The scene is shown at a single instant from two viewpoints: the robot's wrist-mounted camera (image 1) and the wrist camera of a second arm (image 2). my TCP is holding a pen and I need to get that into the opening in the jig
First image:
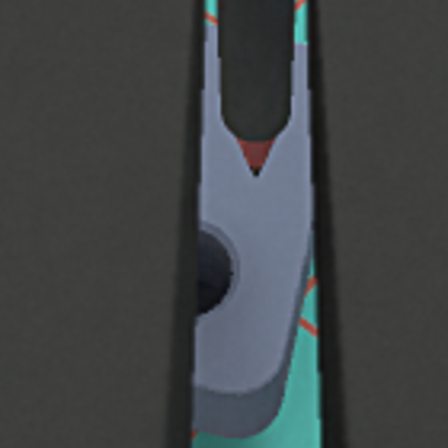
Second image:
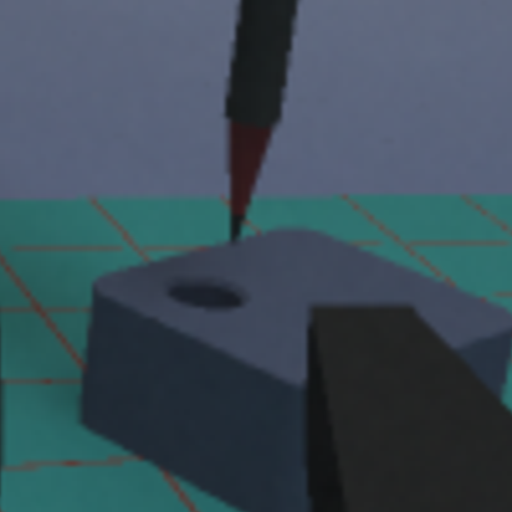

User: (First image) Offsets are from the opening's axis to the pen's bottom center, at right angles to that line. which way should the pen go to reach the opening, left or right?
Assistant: left

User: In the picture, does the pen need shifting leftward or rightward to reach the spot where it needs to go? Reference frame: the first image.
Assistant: It needs shifting leftward.

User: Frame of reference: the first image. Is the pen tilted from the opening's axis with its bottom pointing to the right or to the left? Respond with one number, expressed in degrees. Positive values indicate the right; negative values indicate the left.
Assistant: 0

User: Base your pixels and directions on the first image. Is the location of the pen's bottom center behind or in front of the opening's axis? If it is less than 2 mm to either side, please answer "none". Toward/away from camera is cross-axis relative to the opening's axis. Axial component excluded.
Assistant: Behind

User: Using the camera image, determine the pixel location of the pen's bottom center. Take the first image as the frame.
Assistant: (255, 173)

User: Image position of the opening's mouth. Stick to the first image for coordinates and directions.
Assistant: (187, 269)

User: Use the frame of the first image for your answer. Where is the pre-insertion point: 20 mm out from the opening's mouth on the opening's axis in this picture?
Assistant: (180, 210)

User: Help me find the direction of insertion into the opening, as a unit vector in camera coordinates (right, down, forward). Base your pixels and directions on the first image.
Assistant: [0.00, 0.56, 0.83]

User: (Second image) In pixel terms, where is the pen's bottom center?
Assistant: (233, 242)

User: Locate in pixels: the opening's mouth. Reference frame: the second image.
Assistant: (205, 292)

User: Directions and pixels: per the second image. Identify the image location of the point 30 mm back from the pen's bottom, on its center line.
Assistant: (264, 34)

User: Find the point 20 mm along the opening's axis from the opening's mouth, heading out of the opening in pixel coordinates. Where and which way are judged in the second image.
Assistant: (223, 163)

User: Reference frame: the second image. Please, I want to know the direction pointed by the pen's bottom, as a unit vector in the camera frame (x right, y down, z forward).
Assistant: [-0.12, 0.90, 0.42]

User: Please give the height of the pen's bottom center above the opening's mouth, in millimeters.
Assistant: 12 mm

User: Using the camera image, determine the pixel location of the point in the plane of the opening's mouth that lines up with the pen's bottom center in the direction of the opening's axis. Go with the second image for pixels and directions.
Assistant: (222, 322)

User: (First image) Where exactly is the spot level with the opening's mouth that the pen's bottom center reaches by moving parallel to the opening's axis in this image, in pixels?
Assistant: (255, 210)
